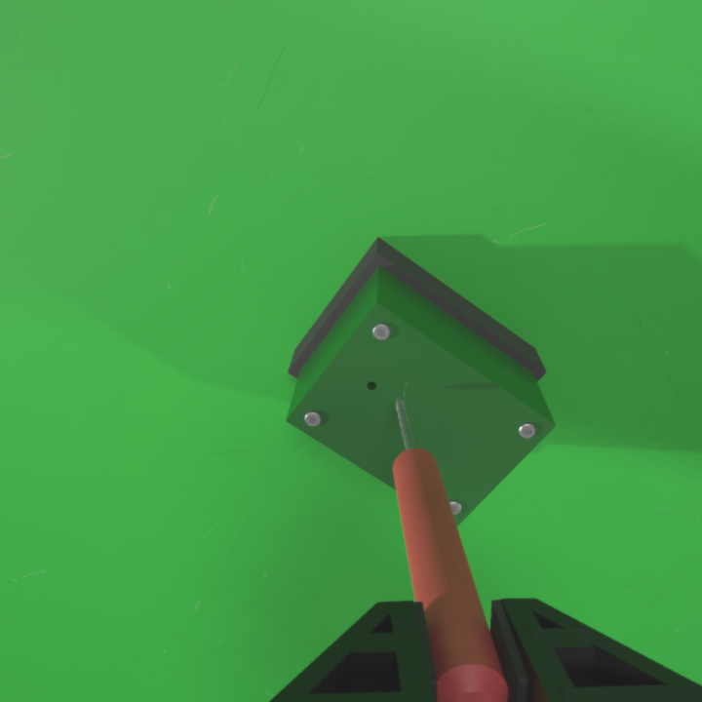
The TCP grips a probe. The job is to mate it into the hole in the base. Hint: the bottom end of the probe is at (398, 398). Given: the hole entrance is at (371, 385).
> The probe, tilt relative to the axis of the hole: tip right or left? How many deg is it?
Left, 4 deg
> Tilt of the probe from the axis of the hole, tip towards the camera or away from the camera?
Away
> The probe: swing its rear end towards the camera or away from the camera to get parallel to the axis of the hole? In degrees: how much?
Away, 7 deg
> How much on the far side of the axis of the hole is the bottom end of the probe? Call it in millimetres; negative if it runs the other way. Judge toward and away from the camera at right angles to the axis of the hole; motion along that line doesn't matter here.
0.1
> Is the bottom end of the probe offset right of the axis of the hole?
Yes
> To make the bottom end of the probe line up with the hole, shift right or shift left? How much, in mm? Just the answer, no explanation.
Left, 6.9 mm
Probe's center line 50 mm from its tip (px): (420, 491)
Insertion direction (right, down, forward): [0.06, -0.41, 0.91]
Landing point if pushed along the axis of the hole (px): (398, 386)
